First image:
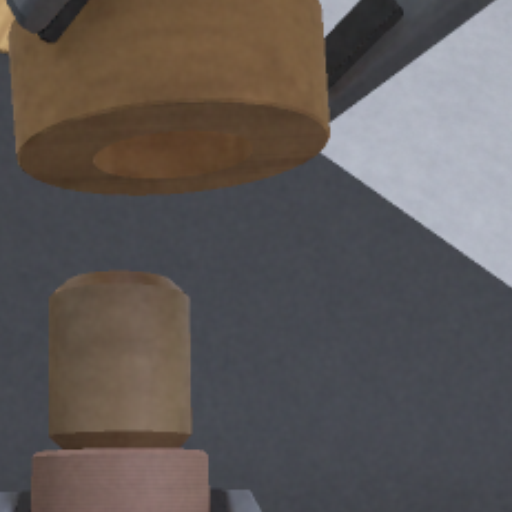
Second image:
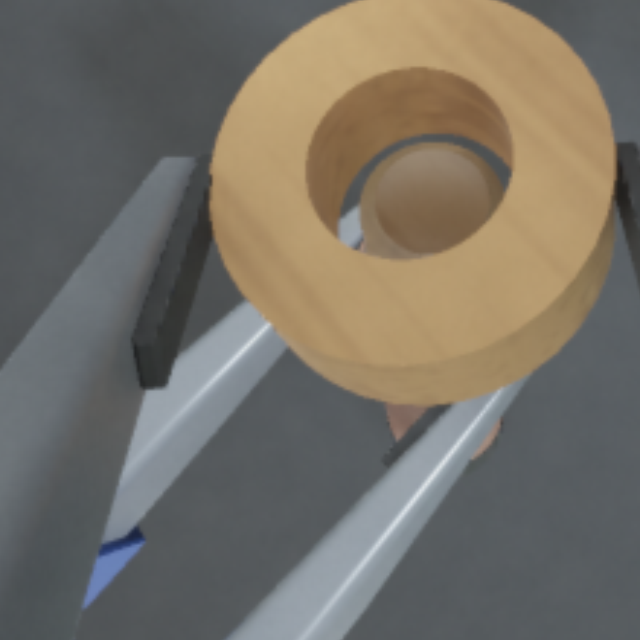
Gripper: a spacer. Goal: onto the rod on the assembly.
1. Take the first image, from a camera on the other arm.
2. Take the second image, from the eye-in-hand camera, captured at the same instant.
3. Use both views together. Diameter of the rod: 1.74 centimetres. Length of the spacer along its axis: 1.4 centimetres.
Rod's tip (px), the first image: (119, 284)
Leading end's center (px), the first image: (173, 156)
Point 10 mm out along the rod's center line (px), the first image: (118, 206)
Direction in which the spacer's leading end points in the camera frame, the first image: [0.07, 1.00, 0.02]
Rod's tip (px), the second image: (432, 200)
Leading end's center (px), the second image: (431, 217)
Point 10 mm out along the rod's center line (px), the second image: (430, 161)
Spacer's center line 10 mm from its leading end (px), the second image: (415, 177)
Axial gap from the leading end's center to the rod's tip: 14 mm
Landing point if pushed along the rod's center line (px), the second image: (434, 269)
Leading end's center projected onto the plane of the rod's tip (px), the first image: (174, 273)
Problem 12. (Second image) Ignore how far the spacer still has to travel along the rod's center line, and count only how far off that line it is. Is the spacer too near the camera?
Yes
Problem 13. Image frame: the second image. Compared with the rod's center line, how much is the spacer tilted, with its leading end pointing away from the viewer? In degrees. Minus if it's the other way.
+0.8
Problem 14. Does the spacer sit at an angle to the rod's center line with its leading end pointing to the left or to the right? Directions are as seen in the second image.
Right
